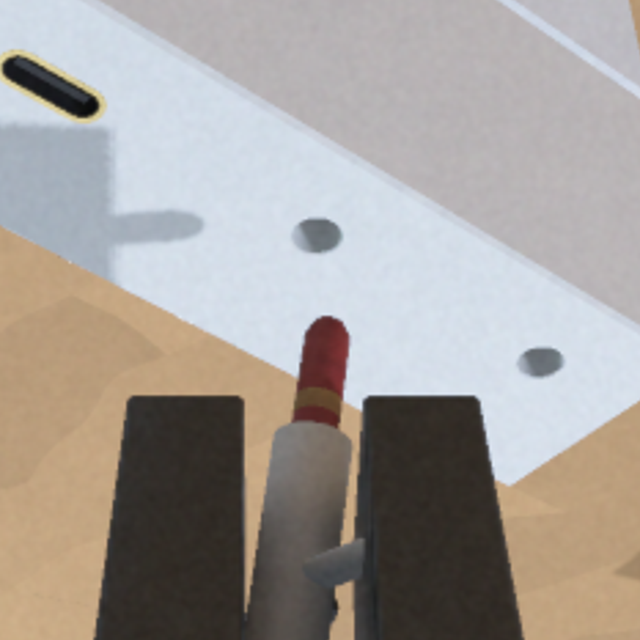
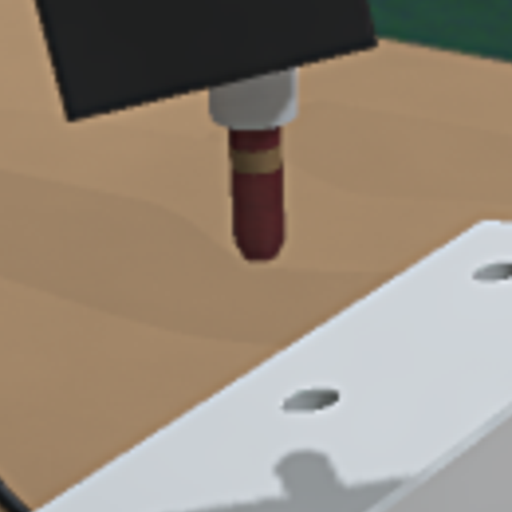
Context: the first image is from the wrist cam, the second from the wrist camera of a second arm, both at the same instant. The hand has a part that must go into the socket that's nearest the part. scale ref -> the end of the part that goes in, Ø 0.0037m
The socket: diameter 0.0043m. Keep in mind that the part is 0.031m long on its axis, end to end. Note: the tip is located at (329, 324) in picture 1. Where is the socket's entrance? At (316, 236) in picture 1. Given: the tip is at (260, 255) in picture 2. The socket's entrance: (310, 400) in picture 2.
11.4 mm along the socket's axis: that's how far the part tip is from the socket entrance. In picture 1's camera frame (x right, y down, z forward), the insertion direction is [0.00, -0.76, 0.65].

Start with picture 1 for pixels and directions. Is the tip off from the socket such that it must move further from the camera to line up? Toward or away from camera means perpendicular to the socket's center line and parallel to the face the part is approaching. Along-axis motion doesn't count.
yes
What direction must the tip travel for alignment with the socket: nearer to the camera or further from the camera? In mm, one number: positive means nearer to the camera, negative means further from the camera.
-2
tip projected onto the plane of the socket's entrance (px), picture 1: (325, 223)
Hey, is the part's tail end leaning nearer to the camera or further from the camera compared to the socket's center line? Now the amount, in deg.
7° further
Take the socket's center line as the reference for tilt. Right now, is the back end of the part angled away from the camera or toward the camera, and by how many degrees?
Away from the camera, 7 degrees
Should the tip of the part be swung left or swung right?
It should be swung left.
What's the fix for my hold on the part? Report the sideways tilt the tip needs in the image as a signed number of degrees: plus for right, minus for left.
-8°
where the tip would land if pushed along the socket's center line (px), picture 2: (288, 400)
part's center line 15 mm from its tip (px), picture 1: (306, 488)
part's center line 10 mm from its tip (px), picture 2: (254, 126)
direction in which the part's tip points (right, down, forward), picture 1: [0.13, -0.84, 0.53]
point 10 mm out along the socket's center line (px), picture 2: (285, 271)
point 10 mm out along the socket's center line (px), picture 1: (319, 324)
